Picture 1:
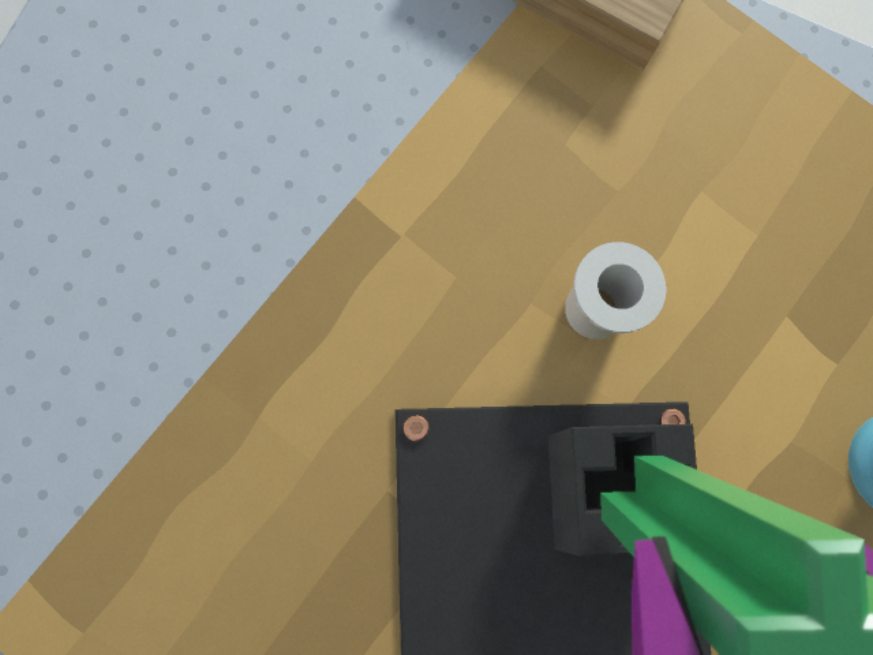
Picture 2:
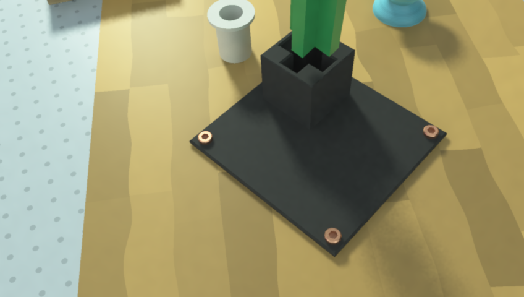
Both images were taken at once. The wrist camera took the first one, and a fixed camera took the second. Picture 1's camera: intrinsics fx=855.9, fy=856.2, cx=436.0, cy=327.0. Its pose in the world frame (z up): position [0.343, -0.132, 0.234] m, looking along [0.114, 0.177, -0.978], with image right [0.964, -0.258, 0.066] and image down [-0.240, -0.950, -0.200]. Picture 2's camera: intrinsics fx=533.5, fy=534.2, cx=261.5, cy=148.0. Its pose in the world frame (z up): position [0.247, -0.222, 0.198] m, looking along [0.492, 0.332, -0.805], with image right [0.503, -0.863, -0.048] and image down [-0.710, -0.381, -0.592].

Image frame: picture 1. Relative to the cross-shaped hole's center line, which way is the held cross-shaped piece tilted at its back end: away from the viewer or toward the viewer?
toward

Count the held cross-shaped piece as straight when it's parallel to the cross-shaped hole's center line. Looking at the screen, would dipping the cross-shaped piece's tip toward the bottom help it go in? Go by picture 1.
Yes

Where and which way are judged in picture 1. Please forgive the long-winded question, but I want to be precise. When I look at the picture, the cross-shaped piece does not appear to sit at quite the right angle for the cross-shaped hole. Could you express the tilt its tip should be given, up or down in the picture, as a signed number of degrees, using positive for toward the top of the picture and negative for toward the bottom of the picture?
-8°
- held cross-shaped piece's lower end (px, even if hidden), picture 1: [649, 504]
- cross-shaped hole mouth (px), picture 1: [637, 488]
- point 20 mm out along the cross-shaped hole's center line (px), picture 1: [665, 487]
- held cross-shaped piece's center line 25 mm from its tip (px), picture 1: [675, 523]
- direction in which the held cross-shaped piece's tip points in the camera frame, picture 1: [0.05, 0.06, 1.00]
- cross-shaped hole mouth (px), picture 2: [307, 52]
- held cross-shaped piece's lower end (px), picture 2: [313, 39]
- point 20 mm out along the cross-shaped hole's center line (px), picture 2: [308, 16]
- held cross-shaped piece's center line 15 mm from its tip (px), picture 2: [316, 16]
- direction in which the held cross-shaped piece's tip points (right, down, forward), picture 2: [0.03, 0.44, 0.90]
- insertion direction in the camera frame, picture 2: [0.05, 0.59, 0.80]
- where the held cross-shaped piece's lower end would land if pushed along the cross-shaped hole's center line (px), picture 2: [313, 56]
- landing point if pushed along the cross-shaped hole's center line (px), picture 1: [636, 504]

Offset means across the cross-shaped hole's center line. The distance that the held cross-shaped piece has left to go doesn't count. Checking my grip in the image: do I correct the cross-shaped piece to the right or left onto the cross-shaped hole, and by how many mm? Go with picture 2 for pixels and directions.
Left, 2.5 mm
